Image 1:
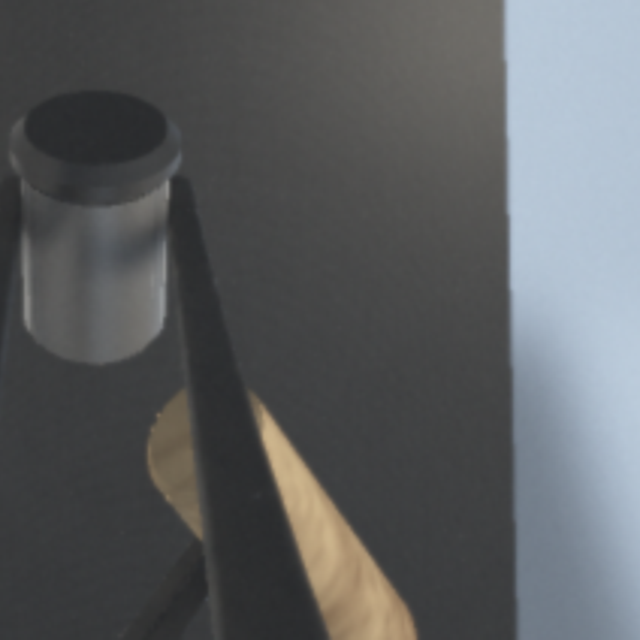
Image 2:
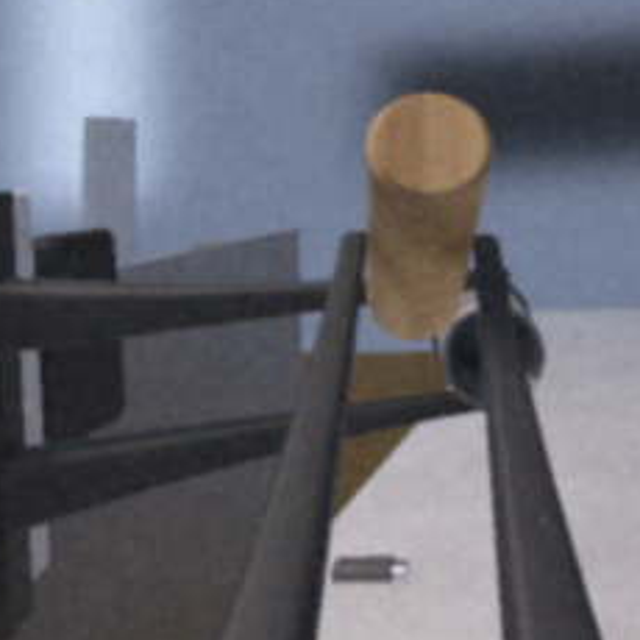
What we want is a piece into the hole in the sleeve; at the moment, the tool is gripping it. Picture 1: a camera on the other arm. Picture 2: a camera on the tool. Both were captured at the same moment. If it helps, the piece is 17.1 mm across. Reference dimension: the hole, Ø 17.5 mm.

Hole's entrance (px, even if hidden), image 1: (94, 312)
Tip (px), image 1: (201, 432)
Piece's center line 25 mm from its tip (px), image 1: (281, 538)
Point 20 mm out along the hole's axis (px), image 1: (93, 421)
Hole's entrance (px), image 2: (493, 356)
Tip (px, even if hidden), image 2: (414, 296)
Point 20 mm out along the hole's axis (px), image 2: (505, 385)
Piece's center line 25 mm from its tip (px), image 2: (420, 237)
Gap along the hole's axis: 7.3 mm
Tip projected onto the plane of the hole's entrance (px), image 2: (413, 289)
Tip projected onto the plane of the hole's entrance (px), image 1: (203, 388)
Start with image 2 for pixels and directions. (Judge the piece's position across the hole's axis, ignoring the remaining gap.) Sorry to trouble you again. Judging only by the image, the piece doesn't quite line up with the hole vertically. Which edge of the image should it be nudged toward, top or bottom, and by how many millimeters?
Bottom, 12.5 mm
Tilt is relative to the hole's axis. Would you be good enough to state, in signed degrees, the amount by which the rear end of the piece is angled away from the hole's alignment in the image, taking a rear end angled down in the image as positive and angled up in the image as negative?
-31°
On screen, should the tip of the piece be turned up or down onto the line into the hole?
up
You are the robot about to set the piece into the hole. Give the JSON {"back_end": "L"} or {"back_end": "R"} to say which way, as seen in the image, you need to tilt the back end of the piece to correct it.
{"back_end": "L"}
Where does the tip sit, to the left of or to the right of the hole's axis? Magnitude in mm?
15.4 mm left
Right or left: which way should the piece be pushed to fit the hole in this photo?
It should be pushed to the right.
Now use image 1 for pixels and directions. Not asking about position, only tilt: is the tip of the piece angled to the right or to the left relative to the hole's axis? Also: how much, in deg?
30° left
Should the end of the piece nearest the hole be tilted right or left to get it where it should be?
right
